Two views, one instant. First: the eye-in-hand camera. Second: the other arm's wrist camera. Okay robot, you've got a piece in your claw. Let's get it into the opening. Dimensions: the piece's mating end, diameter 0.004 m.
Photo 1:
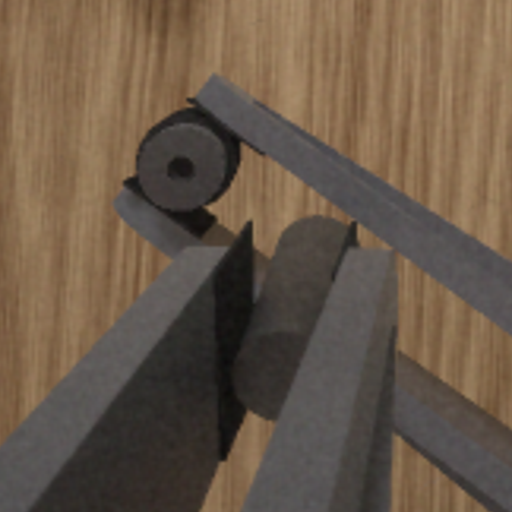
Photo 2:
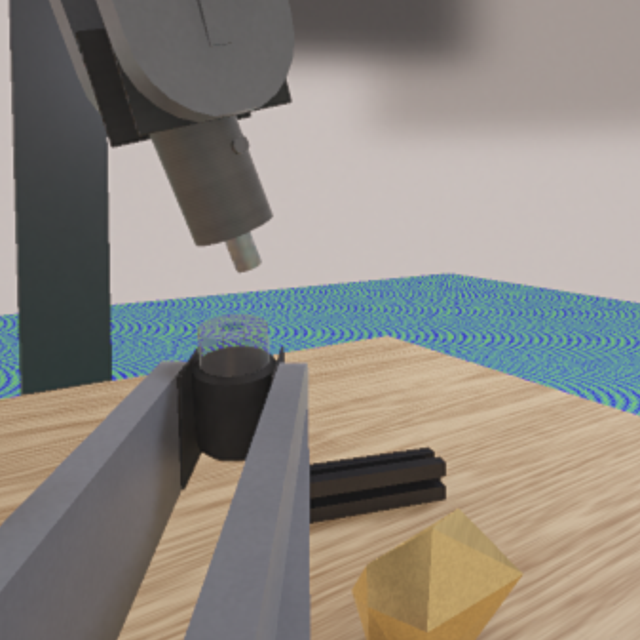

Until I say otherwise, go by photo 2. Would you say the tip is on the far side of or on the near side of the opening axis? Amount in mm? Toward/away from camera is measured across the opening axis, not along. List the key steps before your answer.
Tip at (249, 267), opening at (232, 326)
Gap along the axis ≈ 17.9 mm
Pushed straight in, it lands at (254, 379)
Its miss has a component of 54.5 px to the near side
Scale that way ≈ 2.38 px/mm
Offset = 54.5 / 2.38 = 22.9 mm
=> 22.9 mm to the near side
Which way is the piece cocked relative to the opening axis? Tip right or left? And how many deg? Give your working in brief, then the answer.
Tip at (249, 267)
20 mm back along its center line: (197, 136)
If it were straight, that would be at (243, 128)
The difference has a component of 46.0 px left
At about 7.36 px/mm, that's 46.0 / 7.36 = 6.2 mm
Its rear end leans asin(6.2 / 20) = 18° that way, so its tip points right
=> 18 degrees right
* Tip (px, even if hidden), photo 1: (324, 233)
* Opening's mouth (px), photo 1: (180, 169)
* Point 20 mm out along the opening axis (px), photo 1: (163, 189)
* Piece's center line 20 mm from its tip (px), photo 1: (304, 309)
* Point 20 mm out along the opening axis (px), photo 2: (227, 222)
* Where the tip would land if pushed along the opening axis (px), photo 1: (322, 211)
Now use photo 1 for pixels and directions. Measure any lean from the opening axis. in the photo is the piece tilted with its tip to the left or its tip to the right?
right
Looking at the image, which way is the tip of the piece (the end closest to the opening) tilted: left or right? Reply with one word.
right
